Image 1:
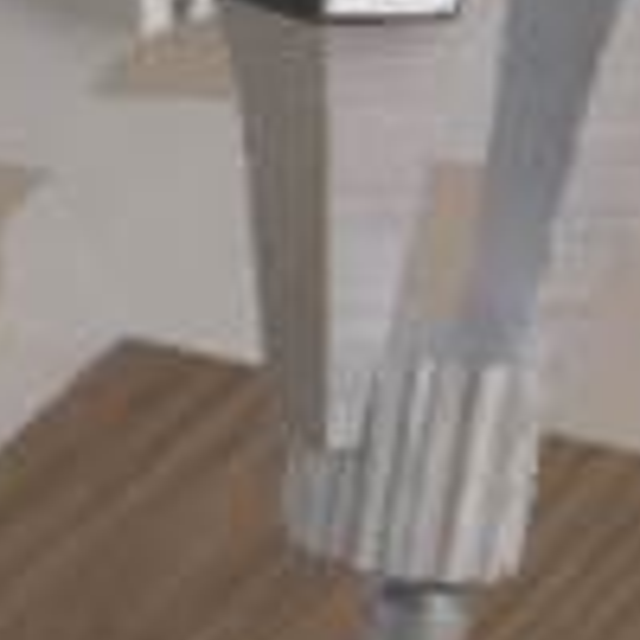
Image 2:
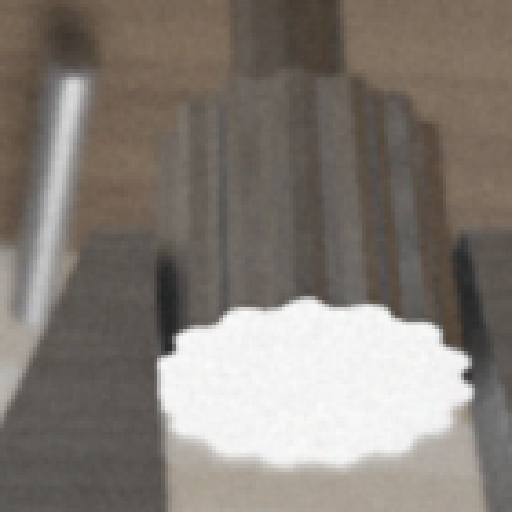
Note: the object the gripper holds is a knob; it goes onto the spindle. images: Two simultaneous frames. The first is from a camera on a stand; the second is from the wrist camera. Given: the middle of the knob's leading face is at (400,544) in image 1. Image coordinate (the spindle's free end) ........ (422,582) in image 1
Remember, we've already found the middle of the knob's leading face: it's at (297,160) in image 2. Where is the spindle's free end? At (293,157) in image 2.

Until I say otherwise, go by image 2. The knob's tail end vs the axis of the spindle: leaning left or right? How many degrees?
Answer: 0°

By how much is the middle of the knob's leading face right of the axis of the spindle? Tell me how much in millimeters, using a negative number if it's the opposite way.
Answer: +0.3

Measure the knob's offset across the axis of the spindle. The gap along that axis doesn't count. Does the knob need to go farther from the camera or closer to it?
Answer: Farther from the camera, by 2.5 mm.

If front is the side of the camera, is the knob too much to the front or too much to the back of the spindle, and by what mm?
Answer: Too much to the front, 2.5 mm.
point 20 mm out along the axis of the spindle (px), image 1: (468,318)
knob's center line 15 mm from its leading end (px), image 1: (434,346)
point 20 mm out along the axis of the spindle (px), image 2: (306,437)
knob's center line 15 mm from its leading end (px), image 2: (308,371)
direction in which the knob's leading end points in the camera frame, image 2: [0.06, -0.77, 0.64]
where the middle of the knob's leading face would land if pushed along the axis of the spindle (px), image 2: (295,133)
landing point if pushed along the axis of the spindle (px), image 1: (395,572)

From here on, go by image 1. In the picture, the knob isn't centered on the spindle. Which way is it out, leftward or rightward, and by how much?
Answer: Leftward, 2.1 mm

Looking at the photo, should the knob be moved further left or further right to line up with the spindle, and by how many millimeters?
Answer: Further right, 2.1 mm
